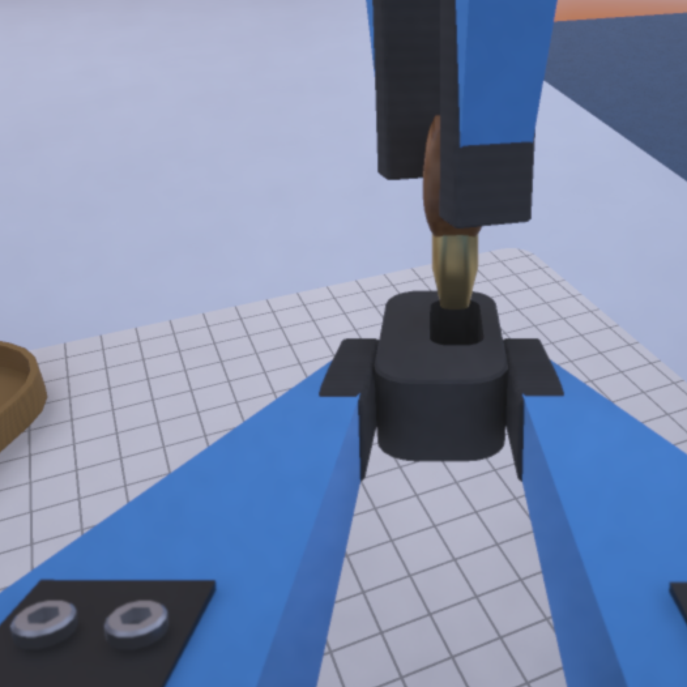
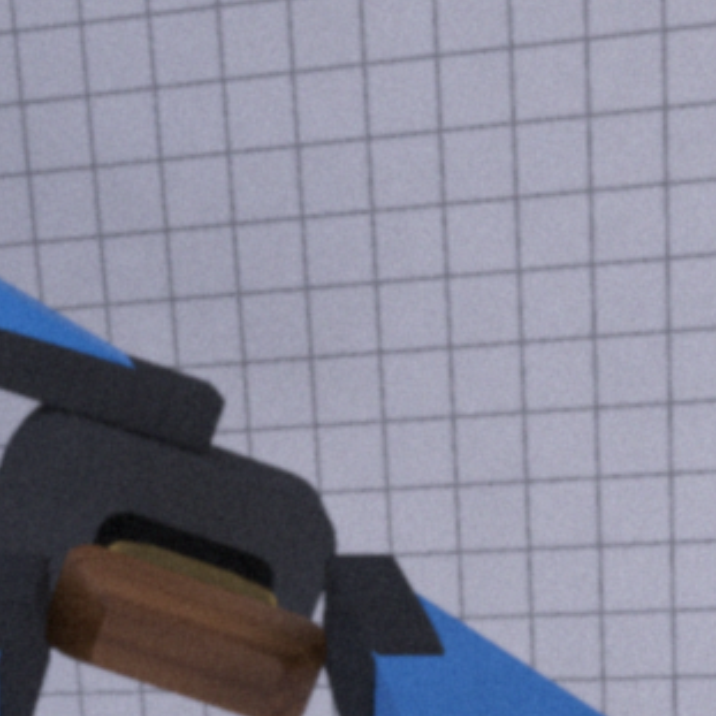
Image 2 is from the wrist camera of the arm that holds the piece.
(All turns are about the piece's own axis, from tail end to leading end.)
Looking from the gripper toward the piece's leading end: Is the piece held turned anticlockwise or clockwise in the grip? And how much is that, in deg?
clockwise, 19.4°
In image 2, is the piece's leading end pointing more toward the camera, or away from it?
away
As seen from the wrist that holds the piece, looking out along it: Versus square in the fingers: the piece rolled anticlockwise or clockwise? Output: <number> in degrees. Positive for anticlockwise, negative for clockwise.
-19.4
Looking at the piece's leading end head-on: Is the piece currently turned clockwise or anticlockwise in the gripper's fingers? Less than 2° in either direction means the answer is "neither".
anticlockwise
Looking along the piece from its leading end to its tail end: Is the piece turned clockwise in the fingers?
no
